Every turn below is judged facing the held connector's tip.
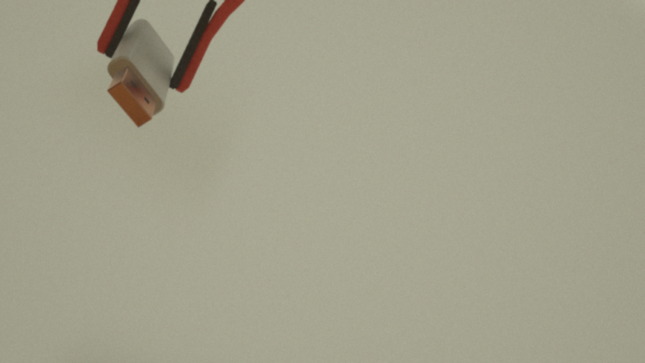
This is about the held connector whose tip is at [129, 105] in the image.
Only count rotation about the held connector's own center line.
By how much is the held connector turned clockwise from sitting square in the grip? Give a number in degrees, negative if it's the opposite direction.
28.0
